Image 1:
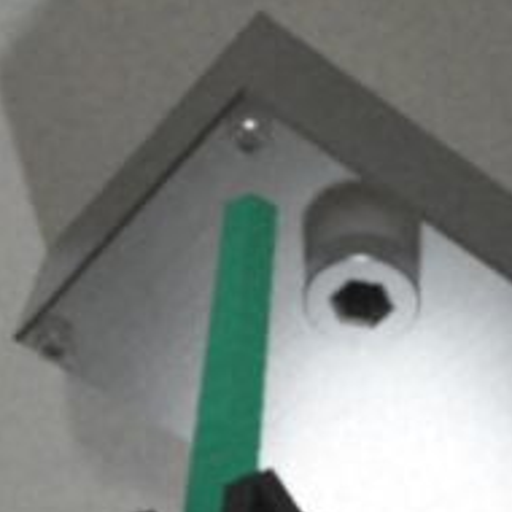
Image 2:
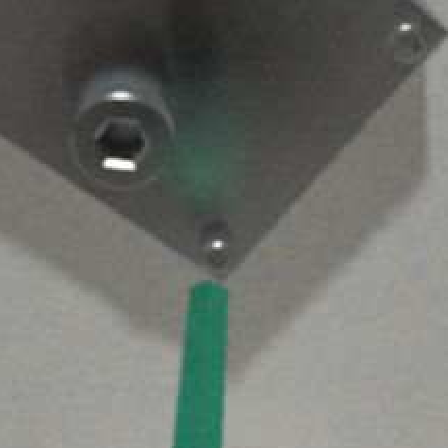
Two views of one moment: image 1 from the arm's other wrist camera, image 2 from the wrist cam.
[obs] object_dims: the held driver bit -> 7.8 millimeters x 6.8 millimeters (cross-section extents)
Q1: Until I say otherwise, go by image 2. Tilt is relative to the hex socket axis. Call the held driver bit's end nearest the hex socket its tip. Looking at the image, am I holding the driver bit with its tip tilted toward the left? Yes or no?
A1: No

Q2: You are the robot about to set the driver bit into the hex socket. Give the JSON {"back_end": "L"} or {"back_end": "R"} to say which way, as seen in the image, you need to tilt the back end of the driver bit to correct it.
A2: {"back_end": "R"}

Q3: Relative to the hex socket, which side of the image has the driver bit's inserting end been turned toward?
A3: Right

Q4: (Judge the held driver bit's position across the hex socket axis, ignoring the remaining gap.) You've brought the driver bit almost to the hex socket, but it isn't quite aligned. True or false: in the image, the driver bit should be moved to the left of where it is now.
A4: True

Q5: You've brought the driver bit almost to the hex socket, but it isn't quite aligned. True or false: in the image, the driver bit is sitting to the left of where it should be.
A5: False

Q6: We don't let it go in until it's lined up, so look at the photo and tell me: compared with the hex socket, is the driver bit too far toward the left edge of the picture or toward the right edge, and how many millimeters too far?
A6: Toward the right edge, 17.1 mm

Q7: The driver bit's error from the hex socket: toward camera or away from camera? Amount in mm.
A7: Away from camera, 22.4 mm.

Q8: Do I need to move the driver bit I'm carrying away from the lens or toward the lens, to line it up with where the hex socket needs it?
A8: I need to move it toward the lens.

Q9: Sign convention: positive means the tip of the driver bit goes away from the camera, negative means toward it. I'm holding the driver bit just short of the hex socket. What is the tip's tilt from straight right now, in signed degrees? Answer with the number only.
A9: -3

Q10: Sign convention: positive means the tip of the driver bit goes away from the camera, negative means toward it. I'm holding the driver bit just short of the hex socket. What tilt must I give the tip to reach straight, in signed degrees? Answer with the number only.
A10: 3
